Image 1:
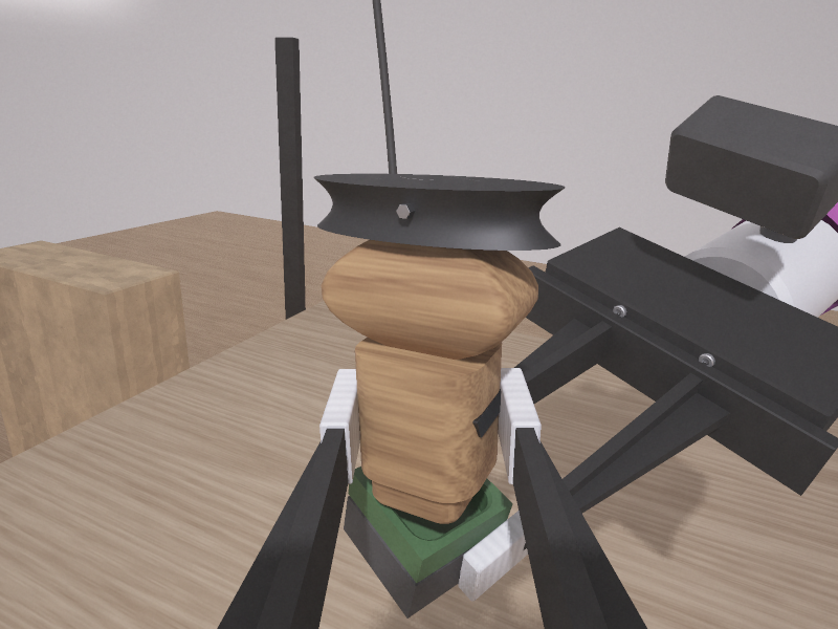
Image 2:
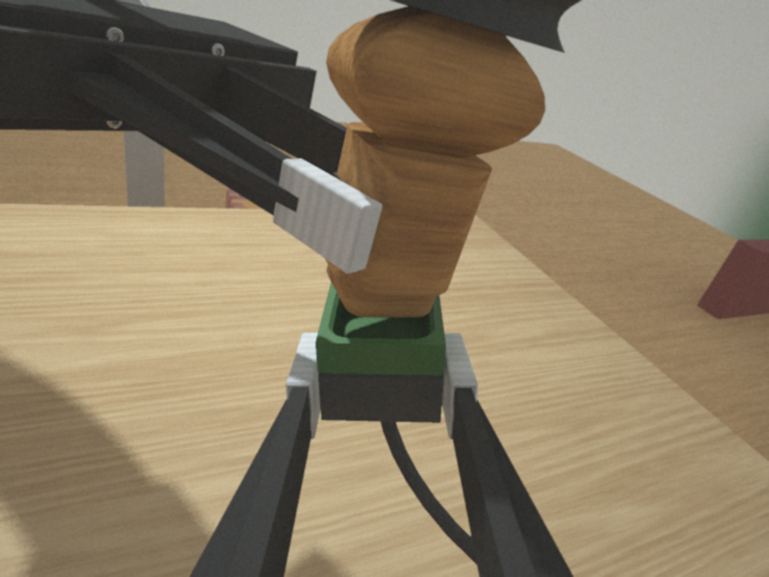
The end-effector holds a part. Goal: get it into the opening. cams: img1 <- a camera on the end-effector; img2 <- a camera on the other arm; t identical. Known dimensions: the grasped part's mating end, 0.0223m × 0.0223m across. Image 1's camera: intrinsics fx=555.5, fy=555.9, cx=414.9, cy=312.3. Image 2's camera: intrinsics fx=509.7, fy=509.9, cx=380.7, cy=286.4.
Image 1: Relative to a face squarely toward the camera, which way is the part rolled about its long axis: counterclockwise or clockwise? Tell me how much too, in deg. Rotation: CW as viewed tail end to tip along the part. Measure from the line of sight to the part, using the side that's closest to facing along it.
clockwise, 26.1°
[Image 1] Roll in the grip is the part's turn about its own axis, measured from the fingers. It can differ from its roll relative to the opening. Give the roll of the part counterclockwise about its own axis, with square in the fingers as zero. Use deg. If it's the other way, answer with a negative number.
-26.1
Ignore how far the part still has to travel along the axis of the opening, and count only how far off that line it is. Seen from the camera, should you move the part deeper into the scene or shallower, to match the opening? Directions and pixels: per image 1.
Deeper
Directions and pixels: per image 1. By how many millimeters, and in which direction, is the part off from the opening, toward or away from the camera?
2.9 mm toward the camera
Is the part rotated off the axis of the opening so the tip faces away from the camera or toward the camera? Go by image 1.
toward
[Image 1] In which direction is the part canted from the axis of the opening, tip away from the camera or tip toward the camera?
toward
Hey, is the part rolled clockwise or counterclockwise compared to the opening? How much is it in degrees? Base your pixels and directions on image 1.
counterclockwise, 24.0°
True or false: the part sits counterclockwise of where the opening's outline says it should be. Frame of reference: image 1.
True.
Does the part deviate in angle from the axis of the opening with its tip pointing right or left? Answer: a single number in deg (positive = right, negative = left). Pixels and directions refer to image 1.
11.5
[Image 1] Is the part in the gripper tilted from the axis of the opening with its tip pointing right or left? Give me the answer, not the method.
right
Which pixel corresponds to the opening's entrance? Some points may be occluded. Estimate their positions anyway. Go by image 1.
[431, 487]
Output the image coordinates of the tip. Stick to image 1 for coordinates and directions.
[430, 486]
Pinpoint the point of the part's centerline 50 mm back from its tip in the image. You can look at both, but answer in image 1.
[428, 288]
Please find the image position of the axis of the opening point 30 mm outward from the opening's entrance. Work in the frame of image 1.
[454, 394]
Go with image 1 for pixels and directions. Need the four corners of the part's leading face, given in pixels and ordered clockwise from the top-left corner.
[411, 452], [486, 473], [452, 528], [369, 499]
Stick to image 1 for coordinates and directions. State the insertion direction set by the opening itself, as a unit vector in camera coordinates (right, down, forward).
[-0.15, 0.84, 0.52]
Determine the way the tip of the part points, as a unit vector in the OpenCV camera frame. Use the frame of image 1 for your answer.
[0.01, 0.94, 0.35]
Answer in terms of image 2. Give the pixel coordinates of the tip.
[376, 292]
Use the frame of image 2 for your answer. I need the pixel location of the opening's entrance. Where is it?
[382, 309]
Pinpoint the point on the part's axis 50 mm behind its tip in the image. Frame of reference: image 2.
[438, 83]
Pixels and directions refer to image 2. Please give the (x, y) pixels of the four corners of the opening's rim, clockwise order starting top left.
[340, 286], [427, 287], [431, 337], [330, 335]
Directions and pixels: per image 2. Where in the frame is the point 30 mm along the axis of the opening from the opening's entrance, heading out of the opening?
[382, 191]
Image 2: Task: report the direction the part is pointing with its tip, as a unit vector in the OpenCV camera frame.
[-0.25, 0.85, 0.47]
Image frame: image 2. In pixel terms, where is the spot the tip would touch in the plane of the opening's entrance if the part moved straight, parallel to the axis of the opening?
[376, 304]
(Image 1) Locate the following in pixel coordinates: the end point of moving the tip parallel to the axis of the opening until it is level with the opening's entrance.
[427, 495]
